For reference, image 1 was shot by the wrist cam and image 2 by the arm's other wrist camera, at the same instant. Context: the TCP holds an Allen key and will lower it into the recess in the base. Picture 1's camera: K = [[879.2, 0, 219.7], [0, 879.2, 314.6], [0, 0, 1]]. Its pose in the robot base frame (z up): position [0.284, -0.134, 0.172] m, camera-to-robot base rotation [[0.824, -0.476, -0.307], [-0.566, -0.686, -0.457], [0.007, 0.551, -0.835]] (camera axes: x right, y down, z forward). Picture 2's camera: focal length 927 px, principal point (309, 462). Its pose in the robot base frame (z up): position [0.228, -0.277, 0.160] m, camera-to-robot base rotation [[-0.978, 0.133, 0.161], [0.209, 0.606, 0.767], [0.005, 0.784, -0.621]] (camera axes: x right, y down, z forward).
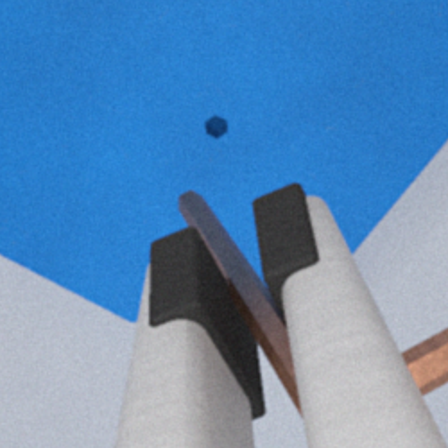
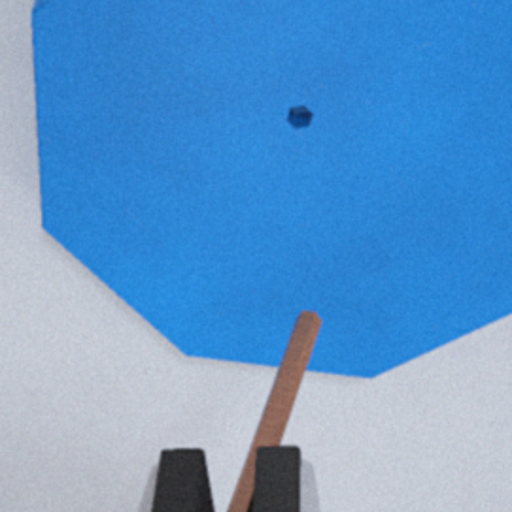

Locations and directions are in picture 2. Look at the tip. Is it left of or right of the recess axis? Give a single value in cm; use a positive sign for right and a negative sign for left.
+0.2
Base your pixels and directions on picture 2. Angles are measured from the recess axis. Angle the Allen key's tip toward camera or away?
away
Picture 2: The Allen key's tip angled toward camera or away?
toward
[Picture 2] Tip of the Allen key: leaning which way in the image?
Right
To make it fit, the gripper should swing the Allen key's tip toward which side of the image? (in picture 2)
Left
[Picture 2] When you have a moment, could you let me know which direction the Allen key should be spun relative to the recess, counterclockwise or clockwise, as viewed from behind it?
Counterclockwise
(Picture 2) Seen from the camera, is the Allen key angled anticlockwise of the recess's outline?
No
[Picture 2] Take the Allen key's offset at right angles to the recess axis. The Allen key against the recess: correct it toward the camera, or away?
toward the camera
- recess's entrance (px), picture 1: (216, 126)
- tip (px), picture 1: (189, 202)
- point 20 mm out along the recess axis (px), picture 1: (216, 169)
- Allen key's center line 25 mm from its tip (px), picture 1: (227, 259)
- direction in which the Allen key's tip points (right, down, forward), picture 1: [-0.22, -0.40, 0.89]
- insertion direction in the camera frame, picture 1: [-0.01, -0.55, 0.83]
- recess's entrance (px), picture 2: (299, 117)
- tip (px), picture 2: (309, 318)
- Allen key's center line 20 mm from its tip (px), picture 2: (275, 417)
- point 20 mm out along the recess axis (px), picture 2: (299, 183)
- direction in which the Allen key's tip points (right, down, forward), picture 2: [0.25, -0.80, 0.55]
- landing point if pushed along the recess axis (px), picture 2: (308, 151)
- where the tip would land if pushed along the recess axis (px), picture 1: (194, 98)
